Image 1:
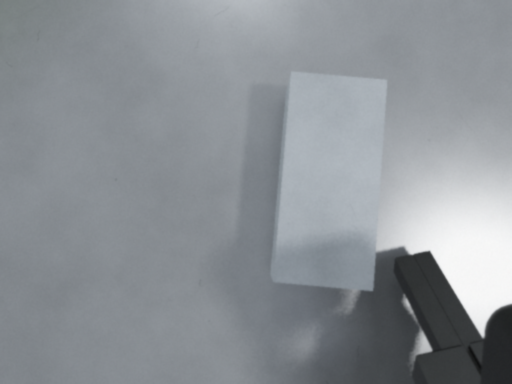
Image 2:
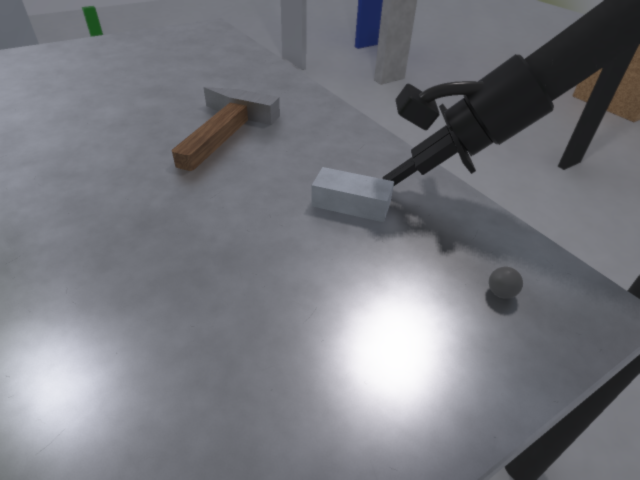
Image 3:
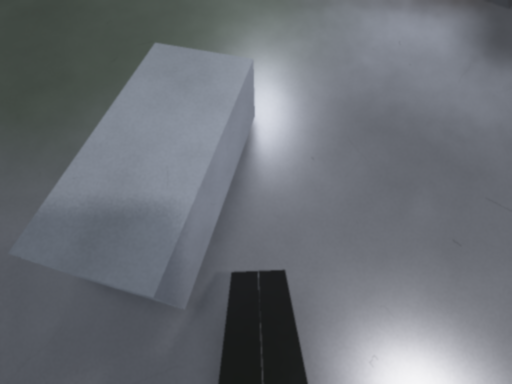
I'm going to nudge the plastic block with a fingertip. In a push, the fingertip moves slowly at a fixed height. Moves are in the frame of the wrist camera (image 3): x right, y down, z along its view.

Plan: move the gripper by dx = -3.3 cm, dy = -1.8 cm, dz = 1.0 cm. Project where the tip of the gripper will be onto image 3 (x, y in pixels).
(166, 221)

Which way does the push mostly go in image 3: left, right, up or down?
left

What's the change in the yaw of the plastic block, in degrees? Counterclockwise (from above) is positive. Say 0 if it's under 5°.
-22
